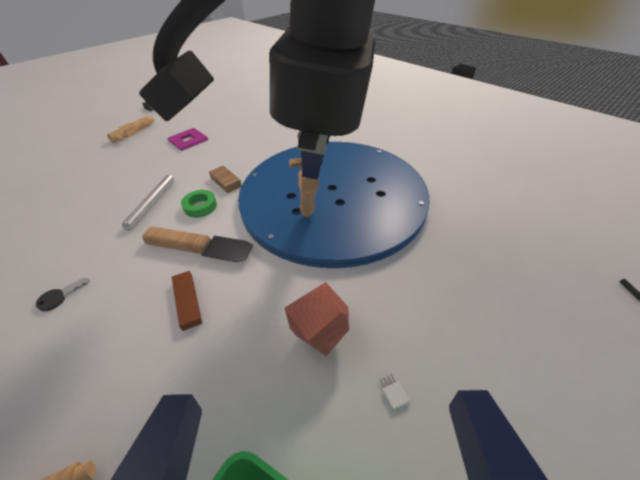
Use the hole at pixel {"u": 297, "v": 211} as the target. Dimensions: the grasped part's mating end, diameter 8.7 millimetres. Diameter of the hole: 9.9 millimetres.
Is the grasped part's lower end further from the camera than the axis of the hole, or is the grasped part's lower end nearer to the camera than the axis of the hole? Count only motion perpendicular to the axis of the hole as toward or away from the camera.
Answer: nearer
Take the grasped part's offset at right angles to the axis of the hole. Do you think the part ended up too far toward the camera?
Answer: Yes
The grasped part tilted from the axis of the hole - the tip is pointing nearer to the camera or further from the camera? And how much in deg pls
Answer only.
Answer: further, 7 deg
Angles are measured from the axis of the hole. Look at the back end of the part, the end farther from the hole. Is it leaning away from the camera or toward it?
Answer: Toward it
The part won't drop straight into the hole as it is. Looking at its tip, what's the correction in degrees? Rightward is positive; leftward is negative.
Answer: +5°
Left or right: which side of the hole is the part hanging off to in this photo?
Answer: right
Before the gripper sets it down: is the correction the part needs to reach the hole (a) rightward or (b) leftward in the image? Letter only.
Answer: b
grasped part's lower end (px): [306, 213]
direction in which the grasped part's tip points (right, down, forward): [-0.07, 0.61, 0.79]
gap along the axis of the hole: 2.1 mm
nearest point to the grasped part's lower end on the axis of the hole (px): [296, 209]
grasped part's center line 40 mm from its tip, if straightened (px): [304, 176]
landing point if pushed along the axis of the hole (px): [307, 215]
